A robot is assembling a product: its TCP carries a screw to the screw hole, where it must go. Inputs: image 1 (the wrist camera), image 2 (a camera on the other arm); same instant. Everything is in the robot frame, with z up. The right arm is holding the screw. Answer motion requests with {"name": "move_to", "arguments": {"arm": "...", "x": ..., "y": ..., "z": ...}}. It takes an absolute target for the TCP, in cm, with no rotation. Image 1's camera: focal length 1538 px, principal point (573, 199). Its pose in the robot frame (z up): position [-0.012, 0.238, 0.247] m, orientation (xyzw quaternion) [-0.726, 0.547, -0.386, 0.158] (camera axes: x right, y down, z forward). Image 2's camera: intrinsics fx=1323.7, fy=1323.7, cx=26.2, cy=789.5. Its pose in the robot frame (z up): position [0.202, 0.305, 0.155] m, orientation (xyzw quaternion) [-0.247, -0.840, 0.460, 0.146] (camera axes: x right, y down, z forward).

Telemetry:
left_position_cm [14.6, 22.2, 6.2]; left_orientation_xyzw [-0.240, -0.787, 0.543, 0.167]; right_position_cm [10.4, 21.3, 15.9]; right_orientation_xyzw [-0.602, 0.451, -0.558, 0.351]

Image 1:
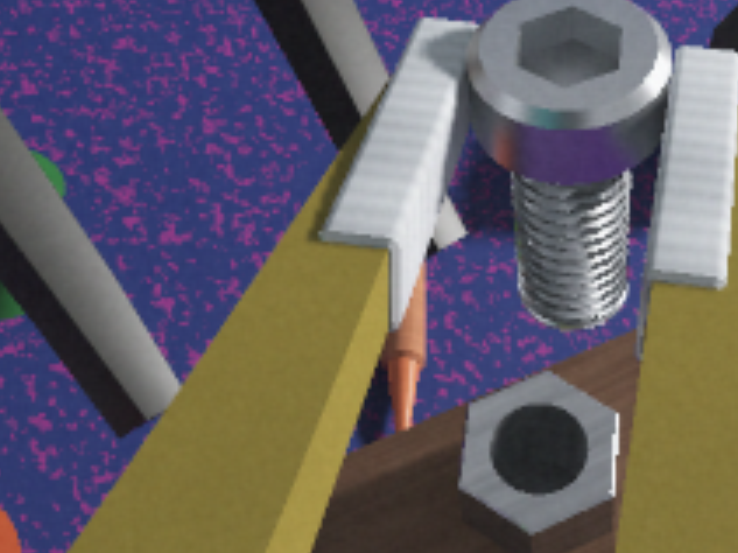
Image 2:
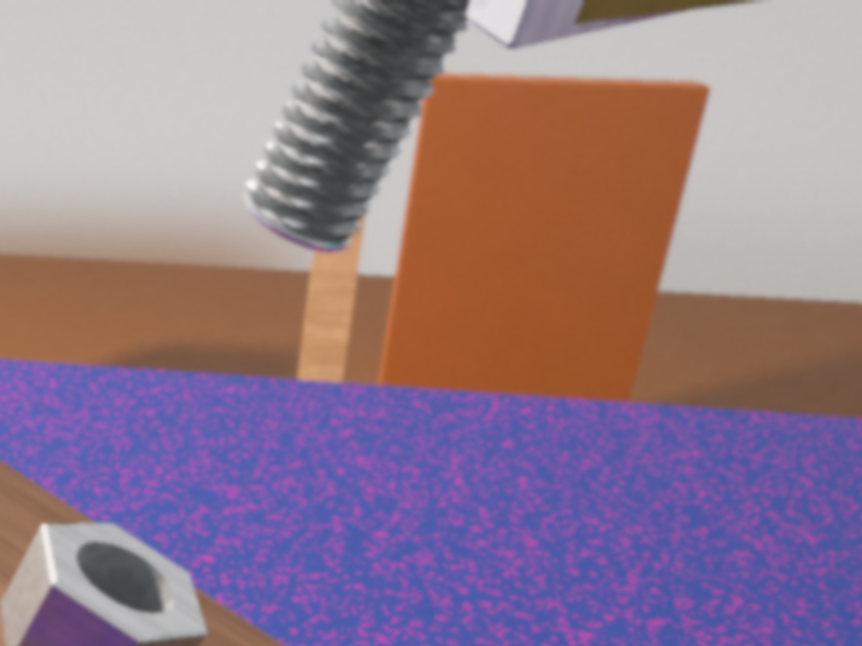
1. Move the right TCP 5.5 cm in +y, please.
{"name": "move_to", "arguments": {"arm": "right", "x": 10.4, "y": 26.8, "z": 15.9}}
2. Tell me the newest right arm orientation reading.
[-0.602, 0.451, -0.558, 0.351]
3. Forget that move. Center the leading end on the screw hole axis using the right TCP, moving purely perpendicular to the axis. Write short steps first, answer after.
Now at [10.4, 21.3, 15.9]
Move by [0.0, 0.4, -0.2]
x: 10.4 + 0.0 = 10.4
y: 21.3 + 0.4 = 21.7
z: 15.9 - 0.2 = 15.7
Final answer: {"name": "move_to", "arguments": {"arm": "right", "x": 10.4, "y": 21.7, "z": 15.7}}
